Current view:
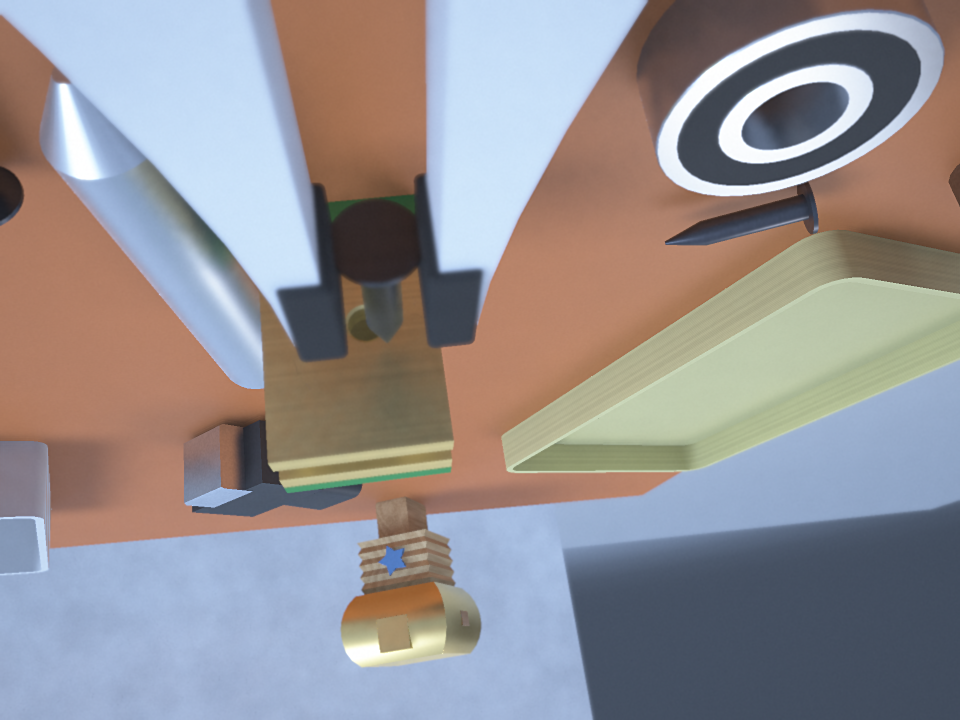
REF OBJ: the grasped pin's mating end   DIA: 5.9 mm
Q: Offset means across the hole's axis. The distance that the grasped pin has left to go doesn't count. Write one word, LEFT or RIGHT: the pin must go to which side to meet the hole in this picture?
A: LEFT
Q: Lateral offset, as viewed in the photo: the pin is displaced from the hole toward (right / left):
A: Right
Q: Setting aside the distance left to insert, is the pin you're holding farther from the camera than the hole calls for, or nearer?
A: Nearer
